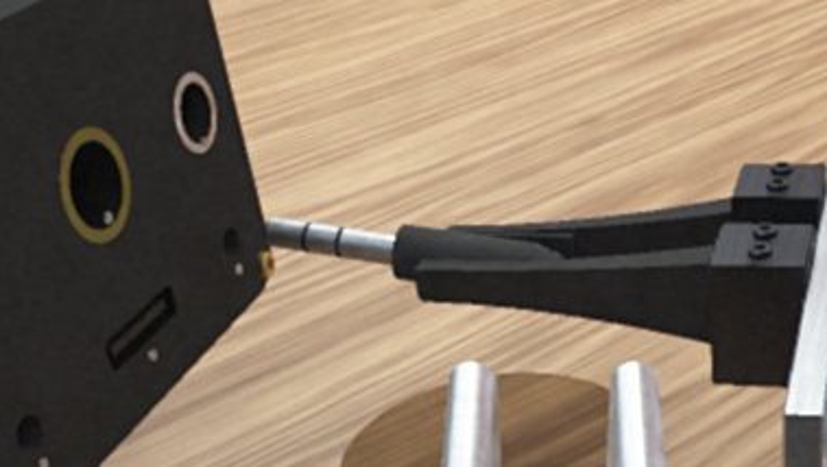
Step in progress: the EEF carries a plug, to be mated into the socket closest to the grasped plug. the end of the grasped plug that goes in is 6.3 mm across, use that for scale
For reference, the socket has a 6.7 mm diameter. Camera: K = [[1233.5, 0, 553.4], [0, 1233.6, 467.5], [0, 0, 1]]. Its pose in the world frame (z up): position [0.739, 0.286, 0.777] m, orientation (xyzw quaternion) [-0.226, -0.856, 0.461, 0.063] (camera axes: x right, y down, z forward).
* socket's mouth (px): (231, 243)
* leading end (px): (268, 231)
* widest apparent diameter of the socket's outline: 31 px
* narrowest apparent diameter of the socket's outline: 16 px
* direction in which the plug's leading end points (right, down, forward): [-0.96, -0.18, 0.19]
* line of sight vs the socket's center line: 60 degrees
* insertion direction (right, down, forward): [-0.96, -0.06, 0.26]
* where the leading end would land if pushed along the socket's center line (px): (228, 230)
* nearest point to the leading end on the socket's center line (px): (271, 243)

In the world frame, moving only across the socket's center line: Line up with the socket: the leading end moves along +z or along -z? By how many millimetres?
-z, 2.8 mm

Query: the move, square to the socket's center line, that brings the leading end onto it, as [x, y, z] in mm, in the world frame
[0.1, 0.1, -2.8]

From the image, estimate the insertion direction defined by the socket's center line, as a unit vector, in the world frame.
[0.75, -0.66, 0.00]

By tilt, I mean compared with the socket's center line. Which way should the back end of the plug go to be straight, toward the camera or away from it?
Toward the camera, by 3°.

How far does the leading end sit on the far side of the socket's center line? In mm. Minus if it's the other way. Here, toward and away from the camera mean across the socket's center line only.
-1.1

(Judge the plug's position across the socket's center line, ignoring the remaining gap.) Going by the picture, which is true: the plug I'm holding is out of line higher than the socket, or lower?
higher

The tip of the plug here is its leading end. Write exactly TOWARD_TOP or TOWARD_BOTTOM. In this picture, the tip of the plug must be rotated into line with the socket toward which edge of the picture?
TOWARD_BOTTOM

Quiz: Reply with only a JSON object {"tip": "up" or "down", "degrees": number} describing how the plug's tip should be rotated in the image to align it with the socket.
{"tip": "down", "degrees": 7}
